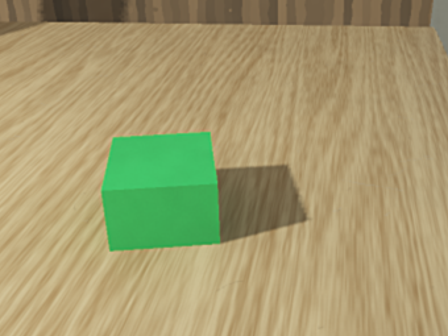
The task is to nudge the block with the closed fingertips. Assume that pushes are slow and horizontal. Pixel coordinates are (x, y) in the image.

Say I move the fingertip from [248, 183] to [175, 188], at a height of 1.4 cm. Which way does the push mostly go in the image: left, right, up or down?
left

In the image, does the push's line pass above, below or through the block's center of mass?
Through it

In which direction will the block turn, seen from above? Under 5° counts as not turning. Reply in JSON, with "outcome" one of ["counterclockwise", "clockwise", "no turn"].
{"outcome": "no turn"}
